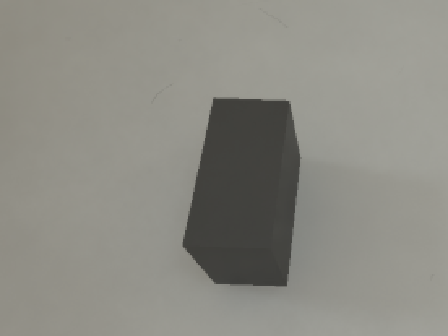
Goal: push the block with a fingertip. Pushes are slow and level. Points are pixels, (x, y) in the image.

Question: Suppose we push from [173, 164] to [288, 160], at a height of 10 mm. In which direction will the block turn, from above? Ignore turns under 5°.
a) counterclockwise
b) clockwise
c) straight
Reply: b
